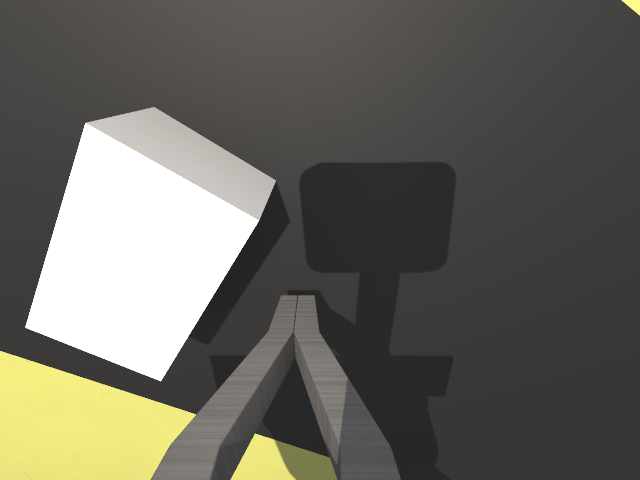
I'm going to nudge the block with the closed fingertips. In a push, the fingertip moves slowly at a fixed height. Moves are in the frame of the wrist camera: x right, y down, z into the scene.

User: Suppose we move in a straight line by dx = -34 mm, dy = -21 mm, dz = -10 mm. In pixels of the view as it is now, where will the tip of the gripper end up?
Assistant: (197, 255)

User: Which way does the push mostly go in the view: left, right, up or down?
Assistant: left

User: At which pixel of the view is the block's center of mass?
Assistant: (157, 249)

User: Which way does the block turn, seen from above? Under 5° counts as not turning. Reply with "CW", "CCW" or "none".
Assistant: none
